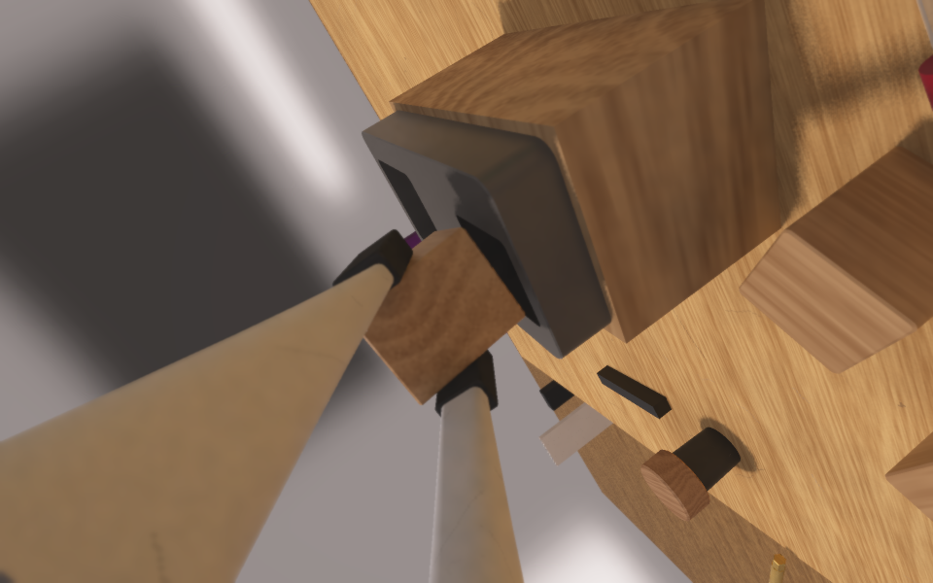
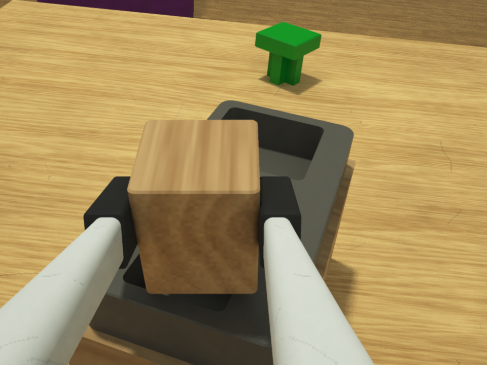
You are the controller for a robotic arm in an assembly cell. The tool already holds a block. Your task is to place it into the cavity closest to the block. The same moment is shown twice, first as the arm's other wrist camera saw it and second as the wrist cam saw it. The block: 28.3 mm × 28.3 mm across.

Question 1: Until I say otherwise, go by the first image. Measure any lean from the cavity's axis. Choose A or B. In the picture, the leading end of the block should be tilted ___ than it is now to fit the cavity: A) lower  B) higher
A

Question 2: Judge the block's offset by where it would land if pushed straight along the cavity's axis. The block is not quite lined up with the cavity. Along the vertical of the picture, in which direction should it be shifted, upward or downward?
Downward

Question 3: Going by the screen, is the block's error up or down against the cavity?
The error is up on the screen.

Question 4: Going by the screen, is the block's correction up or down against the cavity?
The correction is down on the screen.

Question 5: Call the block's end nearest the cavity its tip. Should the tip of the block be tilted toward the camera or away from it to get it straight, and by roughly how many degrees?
Toward the camera, 2°

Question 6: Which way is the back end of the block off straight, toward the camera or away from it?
Toward the camera, by 2°.

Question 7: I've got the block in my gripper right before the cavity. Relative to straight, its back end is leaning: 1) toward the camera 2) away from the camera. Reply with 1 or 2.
1

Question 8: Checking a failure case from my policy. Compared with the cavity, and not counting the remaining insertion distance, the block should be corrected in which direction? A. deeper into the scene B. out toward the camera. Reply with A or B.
A
